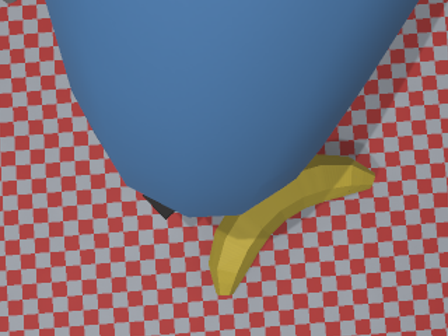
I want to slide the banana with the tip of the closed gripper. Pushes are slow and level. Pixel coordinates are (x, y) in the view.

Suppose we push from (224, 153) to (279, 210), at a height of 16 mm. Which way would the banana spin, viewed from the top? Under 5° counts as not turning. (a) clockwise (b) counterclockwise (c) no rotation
c
